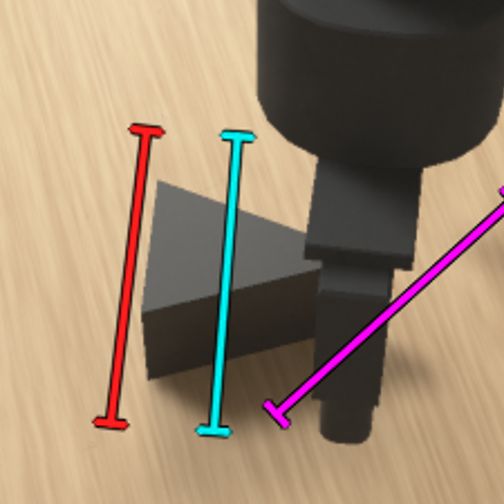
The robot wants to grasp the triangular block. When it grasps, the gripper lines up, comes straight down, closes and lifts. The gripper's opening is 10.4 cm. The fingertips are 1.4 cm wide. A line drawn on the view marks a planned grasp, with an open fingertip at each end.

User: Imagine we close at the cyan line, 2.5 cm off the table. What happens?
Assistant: It's held firmly, and lifts cleanly.
